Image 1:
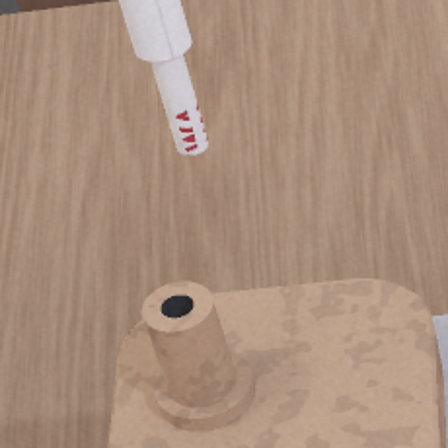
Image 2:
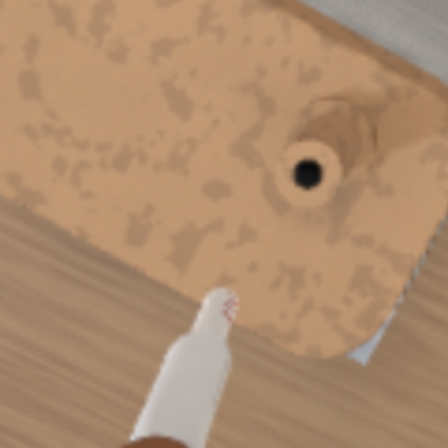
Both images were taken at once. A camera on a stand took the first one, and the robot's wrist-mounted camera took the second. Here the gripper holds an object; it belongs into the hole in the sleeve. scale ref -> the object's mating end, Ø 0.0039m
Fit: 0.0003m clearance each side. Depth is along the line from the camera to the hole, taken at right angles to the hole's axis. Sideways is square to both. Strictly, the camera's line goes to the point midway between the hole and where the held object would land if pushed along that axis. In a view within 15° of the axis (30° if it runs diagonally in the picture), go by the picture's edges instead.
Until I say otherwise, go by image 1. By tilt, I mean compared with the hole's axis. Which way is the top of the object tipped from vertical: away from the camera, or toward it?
away
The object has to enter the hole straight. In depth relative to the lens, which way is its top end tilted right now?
Away from the lens
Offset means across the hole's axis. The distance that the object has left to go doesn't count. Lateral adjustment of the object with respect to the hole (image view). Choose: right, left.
Left
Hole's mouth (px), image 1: [177, 306]
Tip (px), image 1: [193, 146]
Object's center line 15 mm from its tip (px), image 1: [161, 39]
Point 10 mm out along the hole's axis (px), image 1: [158, 251]
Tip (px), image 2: [220, 303]
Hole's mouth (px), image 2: [308, 173]
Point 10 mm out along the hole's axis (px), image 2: [291, 196]
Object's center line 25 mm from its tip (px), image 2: [177, 416]
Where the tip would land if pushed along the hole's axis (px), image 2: [277, 225]
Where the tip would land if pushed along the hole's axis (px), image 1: [239, 300]
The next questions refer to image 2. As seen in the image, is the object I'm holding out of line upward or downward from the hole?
downward
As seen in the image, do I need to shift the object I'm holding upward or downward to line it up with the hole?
upward
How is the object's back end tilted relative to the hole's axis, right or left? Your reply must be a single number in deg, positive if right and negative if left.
7
